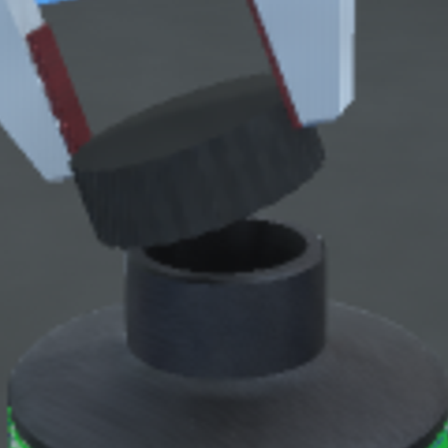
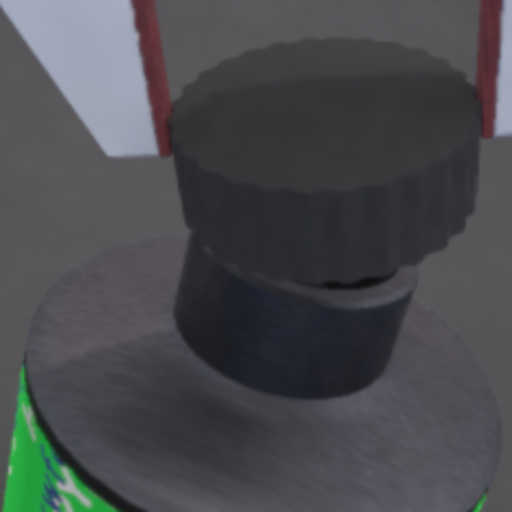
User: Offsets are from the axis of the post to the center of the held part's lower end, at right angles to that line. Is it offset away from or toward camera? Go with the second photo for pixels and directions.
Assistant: Toward
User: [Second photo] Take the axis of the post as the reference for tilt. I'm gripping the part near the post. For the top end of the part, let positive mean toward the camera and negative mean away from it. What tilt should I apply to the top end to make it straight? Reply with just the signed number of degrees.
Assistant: -10
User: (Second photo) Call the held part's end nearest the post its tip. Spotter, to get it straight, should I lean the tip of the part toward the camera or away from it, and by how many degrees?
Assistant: Toward the camera, 10°
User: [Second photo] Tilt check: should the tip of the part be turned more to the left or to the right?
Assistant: left
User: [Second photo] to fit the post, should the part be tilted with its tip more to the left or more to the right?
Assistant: left
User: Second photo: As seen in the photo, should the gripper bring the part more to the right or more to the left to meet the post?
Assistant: It should bring it more to the left.
